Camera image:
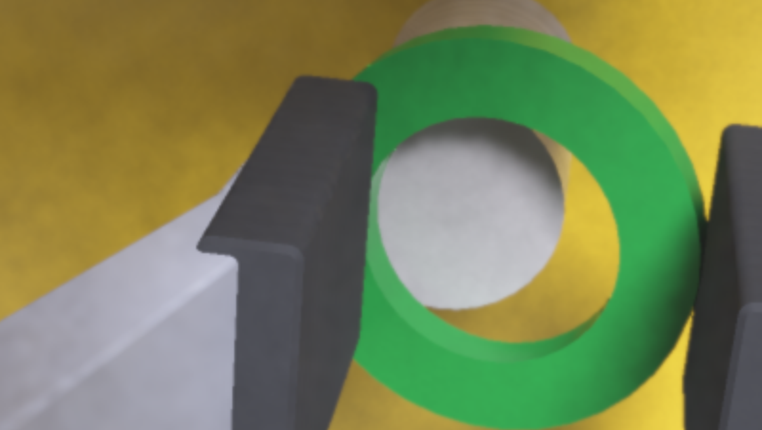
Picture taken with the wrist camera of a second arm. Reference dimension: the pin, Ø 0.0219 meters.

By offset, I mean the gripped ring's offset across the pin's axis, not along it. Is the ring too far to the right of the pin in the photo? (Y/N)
Y
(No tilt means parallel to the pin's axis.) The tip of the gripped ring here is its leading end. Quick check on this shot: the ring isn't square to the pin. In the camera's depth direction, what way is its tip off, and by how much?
Toward the camera, 3°
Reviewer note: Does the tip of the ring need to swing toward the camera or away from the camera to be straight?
The tip needs to swing 3° away from the camera.
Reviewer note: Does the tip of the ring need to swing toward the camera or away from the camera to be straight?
The tip needs to swing 3° away from the camera.
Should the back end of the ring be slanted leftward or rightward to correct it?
It should be slanted rightward.
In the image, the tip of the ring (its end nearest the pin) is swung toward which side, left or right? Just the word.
right
